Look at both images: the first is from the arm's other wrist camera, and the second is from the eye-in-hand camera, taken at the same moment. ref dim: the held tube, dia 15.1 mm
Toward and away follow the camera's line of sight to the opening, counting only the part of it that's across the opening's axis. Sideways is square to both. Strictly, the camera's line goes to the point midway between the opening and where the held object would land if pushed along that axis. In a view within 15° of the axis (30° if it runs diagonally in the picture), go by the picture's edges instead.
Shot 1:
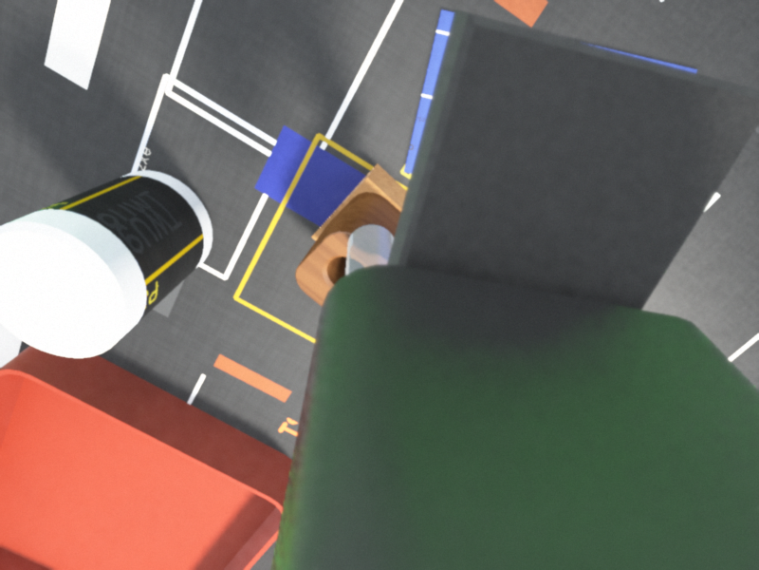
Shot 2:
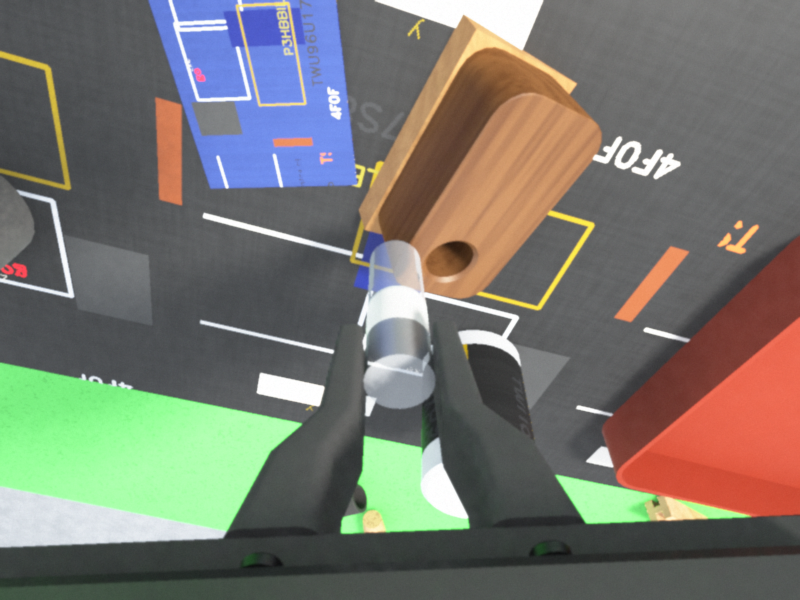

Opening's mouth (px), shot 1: (346,277)
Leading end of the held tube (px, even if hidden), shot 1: (371,245)
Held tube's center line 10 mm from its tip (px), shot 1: (371,260)
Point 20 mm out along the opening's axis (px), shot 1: (325,315)
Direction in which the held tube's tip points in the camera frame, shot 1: [-0.03, -0.54, 0.84]
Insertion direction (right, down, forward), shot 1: [0.28, -0.61, 0.74]
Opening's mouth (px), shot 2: (450,262)
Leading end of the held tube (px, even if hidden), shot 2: (395,261)
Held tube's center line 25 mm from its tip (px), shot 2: (396,307)
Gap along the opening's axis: 2.4 mm
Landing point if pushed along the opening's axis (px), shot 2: (393,256)
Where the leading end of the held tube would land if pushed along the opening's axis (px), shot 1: (373,241)
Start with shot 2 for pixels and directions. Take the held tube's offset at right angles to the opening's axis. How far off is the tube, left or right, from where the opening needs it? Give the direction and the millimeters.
16.2 mm left
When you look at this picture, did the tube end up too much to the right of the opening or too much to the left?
left
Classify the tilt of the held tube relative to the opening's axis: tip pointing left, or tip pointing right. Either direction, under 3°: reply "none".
Right
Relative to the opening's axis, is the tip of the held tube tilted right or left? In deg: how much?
5.4° right
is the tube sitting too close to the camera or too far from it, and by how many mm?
too close to the camera, 11.2 mm
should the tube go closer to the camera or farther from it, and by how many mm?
farther from the camera, 11.2 mm
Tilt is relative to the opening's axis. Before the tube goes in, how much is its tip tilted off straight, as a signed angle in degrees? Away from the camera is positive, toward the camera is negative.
+18.3°
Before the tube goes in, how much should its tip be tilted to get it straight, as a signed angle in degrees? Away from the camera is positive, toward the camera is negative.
-18.3°
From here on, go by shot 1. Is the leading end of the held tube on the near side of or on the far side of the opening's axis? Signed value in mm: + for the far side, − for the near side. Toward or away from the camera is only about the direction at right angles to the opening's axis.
-19.6
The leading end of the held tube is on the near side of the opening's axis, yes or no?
Yes
